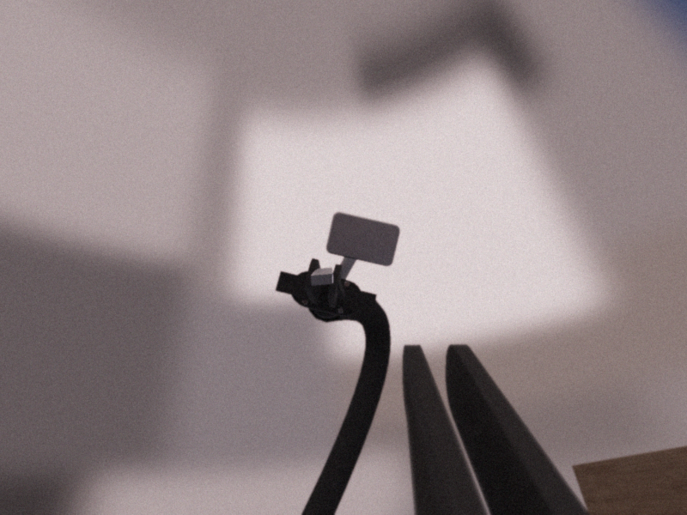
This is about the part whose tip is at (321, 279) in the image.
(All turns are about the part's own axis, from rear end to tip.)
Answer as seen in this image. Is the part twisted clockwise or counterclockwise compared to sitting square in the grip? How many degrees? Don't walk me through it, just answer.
19 degrees counterclockwise
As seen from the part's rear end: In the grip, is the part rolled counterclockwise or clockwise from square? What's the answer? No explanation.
Clockwise
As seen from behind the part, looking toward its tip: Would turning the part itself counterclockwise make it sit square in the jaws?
Yes
